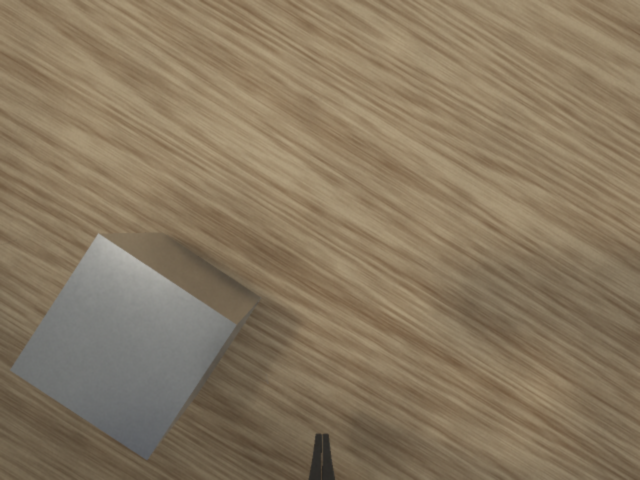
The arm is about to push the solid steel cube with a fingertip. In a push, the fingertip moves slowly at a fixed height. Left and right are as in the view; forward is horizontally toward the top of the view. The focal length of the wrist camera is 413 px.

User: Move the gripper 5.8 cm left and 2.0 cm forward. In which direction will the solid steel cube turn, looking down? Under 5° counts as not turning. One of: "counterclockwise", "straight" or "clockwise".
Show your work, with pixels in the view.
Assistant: The push goes from (322, 455) to (156, 397).
In the view, it goes mostly left.
The center of mass is at (156, 328). Projected to the push's height, it's at (143, 335).
The push's line passes below the center of mass.
Pushing left, below the center of mass, turns it clockwise.
Answer: clockwise

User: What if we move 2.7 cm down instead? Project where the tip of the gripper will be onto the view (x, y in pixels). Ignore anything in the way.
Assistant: (322, 420)

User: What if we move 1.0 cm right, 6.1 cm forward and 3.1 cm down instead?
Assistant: (345, 271)

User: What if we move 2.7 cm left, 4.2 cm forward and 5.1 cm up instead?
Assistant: (200, 394)

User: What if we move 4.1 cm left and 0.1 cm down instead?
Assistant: (205, 453)

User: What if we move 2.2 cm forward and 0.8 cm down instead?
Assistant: (322, 385)

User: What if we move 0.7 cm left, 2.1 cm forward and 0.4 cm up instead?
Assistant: (301, 399)
